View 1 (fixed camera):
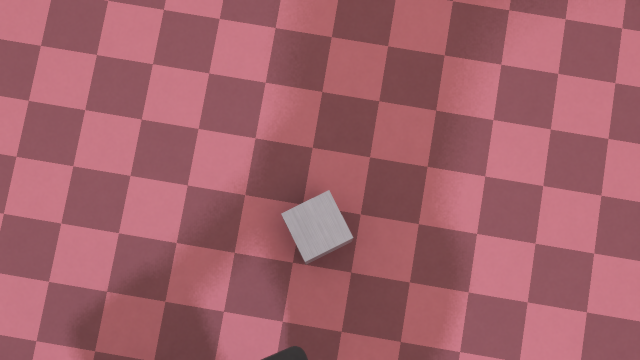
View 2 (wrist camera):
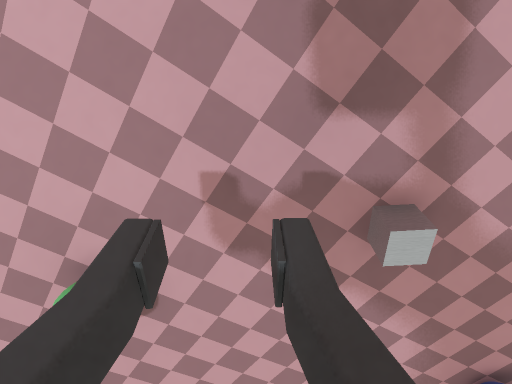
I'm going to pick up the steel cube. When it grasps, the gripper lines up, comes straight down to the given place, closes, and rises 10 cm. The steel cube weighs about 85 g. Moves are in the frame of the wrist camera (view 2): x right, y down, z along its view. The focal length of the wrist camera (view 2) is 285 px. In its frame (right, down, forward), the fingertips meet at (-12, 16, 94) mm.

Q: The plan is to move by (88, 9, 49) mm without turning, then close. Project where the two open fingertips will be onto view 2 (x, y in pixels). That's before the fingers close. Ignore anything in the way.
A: (371, 241) and (440, 241)

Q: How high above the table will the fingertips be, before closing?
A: 18 mm

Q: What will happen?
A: It's held firmly, and lifts cleanly.
